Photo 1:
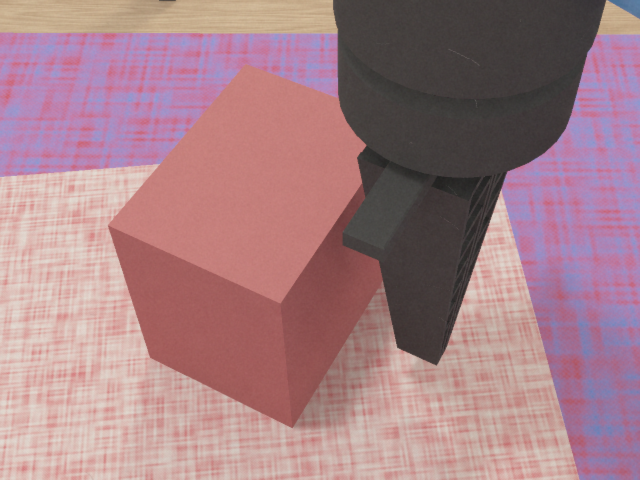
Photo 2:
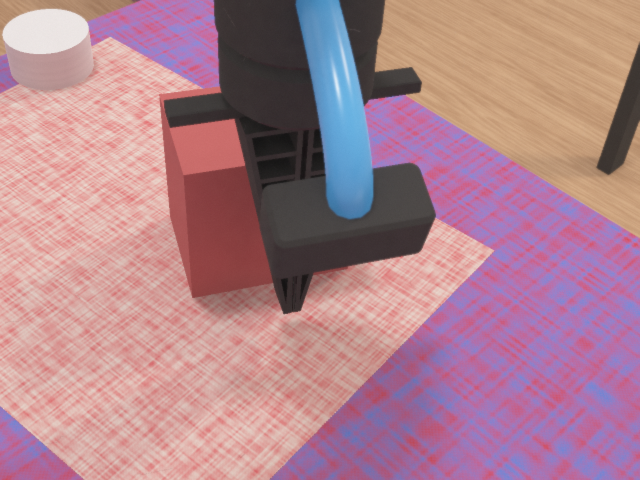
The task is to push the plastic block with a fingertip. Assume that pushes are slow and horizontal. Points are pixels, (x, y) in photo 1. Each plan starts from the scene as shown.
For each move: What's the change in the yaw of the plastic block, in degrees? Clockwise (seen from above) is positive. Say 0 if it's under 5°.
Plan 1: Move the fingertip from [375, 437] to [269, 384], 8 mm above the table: 19
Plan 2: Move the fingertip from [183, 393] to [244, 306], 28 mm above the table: 0
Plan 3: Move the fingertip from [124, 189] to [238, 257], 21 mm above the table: 0
